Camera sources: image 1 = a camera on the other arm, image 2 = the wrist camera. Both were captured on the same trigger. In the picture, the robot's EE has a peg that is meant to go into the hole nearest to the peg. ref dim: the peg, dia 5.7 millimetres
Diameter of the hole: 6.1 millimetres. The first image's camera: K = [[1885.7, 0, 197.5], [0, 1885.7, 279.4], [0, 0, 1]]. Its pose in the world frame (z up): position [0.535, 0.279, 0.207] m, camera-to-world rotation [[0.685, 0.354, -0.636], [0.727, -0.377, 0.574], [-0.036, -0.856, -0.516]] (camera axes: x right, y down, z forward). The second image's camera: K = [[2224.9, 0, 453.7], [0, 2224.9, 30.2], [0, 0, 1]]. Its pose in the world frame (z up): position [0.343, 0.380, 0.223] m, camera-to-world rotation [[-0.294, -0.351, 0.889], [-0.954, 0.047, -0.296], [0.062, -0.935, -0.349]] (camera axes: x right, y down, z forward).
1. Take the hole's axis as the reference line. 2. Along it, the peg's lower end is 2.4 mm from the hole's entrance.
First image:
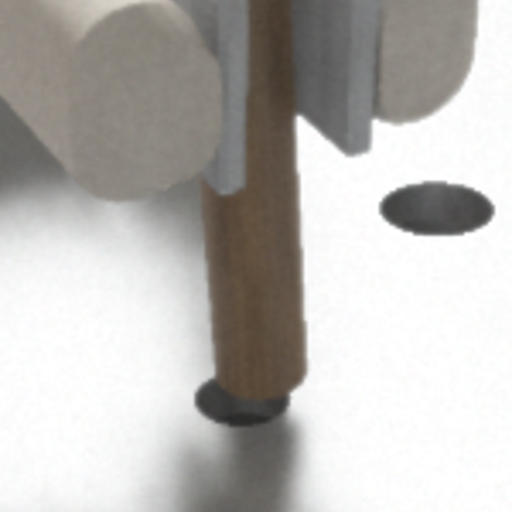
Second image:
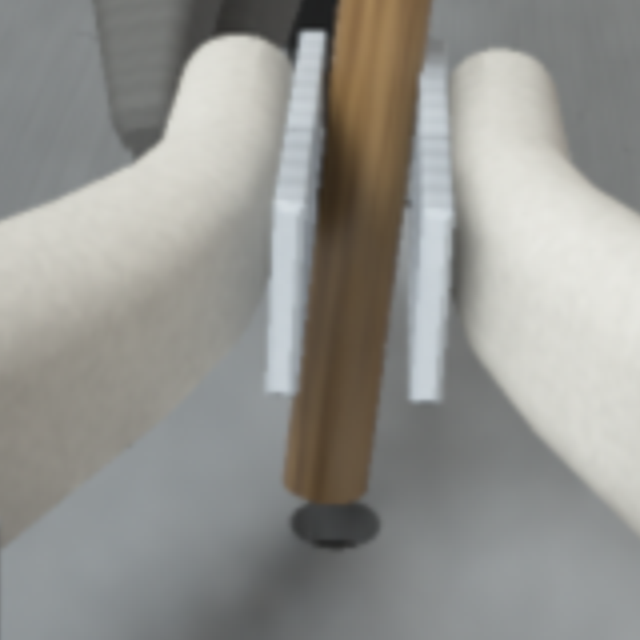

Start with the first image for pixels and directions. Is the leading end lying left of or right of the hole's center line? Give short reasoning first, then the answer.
Leading end at [261, 370], hole at [242, 398]
Gap along the axis ≈ 2.4 mm
Pushed straight in, it lands at [262, 402]
Its miss has a component of 19.8 px right
Scale that way ≈ 16.11 px/mm
Offset = 19.8 / 16.11 = 1.2 mm
=> Right
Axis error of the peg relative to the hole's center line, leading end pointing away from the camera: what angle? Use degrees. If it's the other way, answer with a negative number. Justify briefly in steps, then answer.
If it were straight, the peg would be seen about 56° from end-on
It's seen about 51° from end-on
Its top leans 56 - 51 = 5° towards the camera, so its leading end points away from the camera
=> 5
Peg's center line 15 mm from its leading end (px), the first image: [248, 164]
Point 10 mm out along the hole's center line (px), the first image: [238, 259]
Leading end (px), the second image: [324, 482]
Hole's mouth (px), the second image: [335, 523]
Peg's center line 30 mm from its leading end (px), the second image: [379, 54]
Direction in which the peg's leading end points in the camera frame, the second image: [-0.13, 0.95, 0.29]
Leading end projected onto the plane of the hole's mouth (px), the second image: [323, 514]
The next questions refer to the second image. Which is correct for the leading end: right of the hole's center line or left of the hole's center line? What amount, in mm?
Left, 0.8 mm
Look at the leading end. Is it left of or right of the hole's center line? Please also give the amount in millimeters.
Left, 0.8 mm
